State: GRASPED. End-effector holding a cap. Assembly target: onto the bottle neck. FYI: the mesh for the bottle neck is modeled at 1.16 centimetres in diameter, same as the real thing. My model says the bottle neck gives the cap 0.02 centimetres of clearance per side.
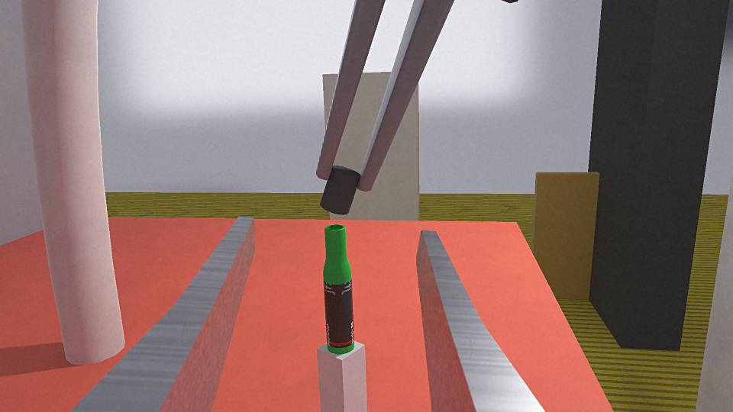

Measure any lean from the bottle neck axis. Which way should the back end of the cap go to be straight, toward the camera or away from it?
Away from the camera, by 5°.

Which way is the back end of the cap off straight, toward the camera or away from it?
Toward the camera, by 5°.

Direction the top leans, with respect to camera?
Toward the camera.

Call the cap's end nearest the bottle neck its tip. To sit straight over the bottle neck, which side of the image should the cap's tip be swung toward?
Right

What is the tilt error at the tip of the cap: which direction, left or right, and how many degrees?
Left, 20°

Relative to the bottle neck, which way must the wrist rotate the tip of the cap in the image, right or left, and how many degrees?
Right, 20 degrees
